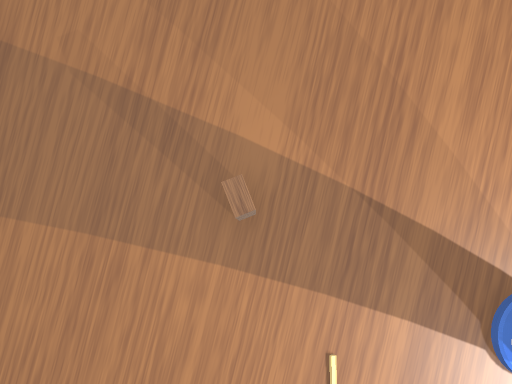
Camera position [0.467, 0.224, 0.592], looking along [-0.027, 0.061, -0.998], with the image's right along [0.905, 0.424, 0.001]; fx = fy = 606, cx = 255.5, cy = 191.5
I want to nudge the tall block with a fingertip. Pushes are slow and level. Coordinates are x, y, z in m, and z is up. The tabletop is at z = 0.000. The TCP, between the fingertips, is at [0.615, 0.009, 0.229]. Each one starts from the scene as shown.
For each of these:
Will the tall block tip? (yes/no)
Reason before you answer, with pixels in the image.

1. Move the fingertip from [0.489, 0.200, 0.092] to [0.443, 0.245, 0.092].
Center of mass: [240, 200]
Path: [267, 270] to [239, 197]
The push is 0.092 m up, and the edge of the base is 0.015 m past the center of mass.
Tipping takes table friction over about 0.2, and most tables have more.
Answer: yes

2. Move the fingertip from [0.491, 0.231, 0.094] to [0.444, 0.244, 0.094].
Center of mass: [240, 200]
Path: [285, 237] to [240, 198]
The push is 0.094 m up, and the edge of the base is 0.016 m past the center of mass.
Tipping takes table friction over about 0.2, and most tables have more.
Answer: yes
